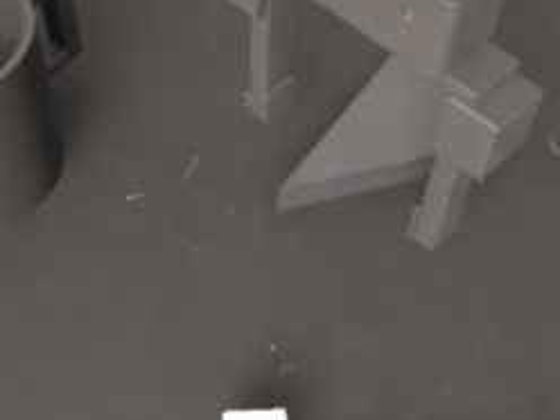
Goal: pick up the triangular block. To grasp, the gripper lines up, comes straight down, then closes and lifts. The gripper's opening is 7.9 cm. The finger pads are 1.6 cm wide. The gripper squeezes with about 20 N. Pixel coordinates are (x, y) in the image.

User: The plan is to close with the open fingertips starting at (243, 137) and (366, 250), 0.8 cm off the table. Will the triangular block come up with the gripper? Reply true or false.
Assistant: true
